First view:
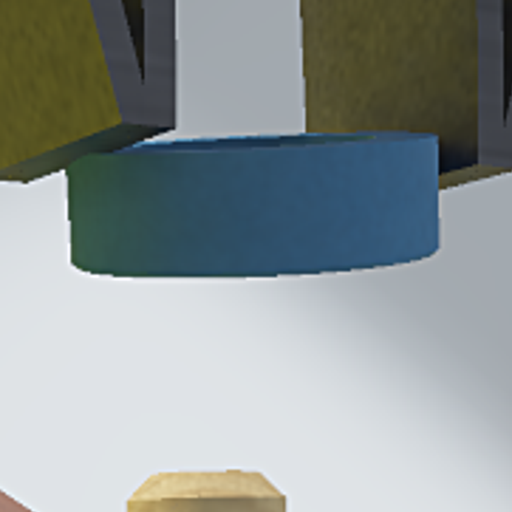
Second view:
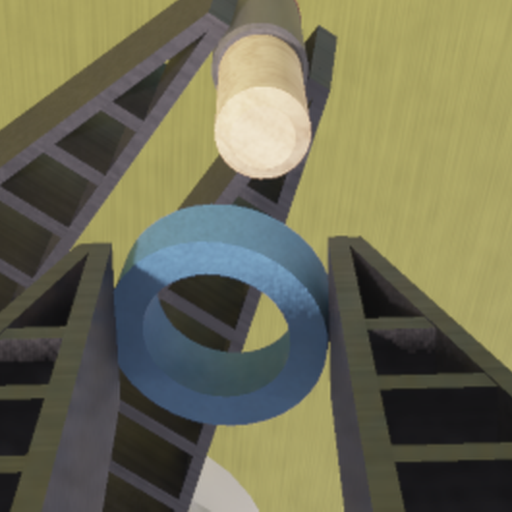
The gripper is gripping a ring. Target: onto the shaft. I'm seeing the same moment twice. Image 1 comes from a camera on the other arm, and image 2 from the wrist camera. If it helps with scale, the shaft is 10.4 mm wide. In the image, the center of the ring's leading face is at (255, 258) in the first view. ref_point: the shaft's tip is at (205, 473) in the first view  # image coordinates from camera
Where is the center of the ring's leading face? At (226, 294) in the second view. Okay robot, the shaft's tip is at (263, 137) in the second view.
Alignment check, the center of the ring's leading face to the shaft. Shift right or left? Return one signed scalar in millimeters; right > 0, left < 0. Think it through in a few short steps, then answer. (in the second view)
Leading end at (226, 294), shaft at (263, 137)
Gap along the axis ≈ 11.9 mm
Pushed straight on, it lands at (228, 246)
Its miss has a component of 35.4 px left
Scale that way ≈ 9.24 px/mm
Offset = 35.4 / 9.24 = 3.8 mm
Final answer: 3.8

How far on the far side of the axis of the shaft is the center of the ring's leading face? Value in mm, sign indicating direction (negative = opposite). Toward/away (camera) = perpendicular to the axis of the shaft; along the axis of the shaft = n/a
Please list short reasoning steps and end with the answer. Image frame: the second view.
The second view: leading end at (226, 294), shaft at (263, 137)
The first view: leading end at (255, 258), shaft at (205, 473)
Let g be the gap along the axis, d the offset away from the second view's camera, and s the offset to the right in the second view
s ≈ -3.8 mm
In the second view it looks 15.4 mm out along the axis: 0.32 g + 0.95 d + 0.04 s = 15.4
In the first view it looks 12.4 mm out along the axis: 1.0 g + 0.04 d - 0.02 s = 12.4
Solving: g = 11.8 mm, d = 12.4 mm
Final answer: 12.4

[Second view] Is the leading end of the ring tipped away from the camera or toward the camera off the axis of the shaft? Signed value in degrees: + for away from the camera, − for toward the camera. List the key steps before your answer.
Leading end at (226, 294)
10 mm back along its center line: (210, 359)
If it were straight, that would be at (225, 341)
The difference has a component of 19.6 px away from the camera
At about 9.92 px/mm, that's 19.6 / 9.92 = 2.0 mm
Its rear end leans asin(2.0 / 10) = 12° that way, so its leading end points toward the camera
Final answer: -12

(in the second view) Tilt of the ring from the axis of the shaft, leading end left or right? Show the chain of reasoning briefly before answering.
Leading end at (226, 294)
10 mm back along its center line: (210, 359)
If it were straight, that would be at (225, 341)
The difference has a component of 15.6 px left
At about 10.71 px/mm, that's 15.6 / 10.71 = 1.5 mm
Its rear end leans asin(1.5 / 10) = 9° that way, so its leading end points right
Final answer: right
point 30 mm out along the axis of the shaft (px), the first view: (191, 10)
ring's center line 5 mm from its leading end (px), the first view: (251, 171)
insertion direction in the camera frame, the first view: [0.03, 1.00, -0.01]
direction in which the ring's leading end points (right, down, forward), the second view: [0.15, -0.38, 0.91]
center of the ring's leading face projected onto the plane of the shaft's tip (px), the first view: (261, 462)

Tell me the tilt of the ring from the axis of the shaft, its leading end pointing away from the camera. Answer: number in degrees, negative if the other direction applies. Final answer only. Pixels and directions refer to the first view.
14

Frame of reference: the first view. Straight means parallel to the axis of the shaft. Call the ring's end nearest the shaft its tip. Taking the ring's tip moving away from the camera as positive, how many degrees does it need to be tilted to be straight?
-14°
